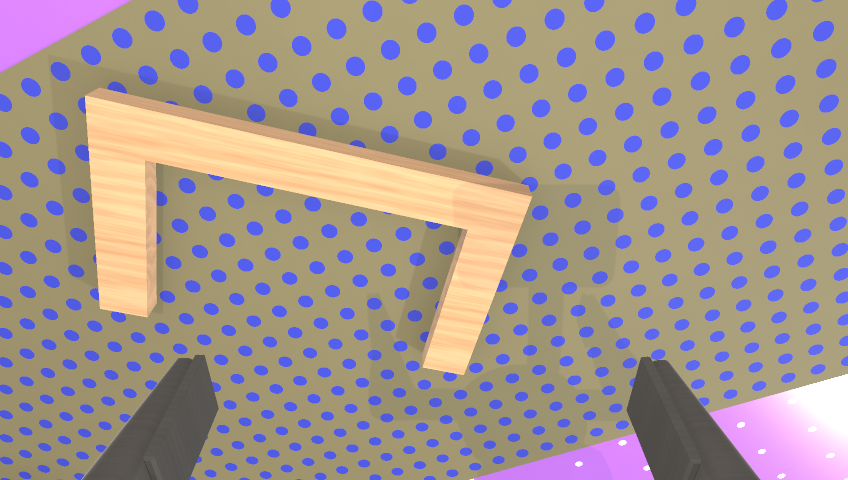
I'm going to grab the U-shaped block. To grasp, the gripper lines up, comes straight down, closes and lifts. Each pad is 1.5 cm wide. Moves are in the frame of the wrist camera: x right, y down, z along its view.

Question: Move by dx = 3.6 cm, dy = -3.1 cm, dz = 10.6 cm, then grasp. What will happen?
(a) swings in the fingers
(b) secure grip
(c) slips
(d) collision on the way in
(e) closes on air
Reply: e

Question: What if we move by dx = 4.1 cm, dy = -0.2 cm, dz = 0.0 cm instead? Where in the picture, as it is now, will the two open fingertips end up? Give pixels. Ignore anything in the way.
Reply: (409, 373) and (829, 375)

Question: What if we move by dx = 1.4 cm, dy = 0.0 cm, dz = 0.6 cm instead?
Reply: (288, 374) and (687, 376)

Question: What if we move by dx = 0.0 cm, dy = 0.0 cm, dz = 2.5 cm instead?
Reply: (250, 355) and (595, 357)

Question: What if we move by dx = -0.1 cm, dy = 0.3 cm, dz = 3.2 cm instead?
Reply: (253, 362) and (581, 363)

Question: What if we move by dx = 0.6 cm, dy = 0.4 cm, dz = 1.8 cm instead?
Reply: (264, 381) and (627, 382)
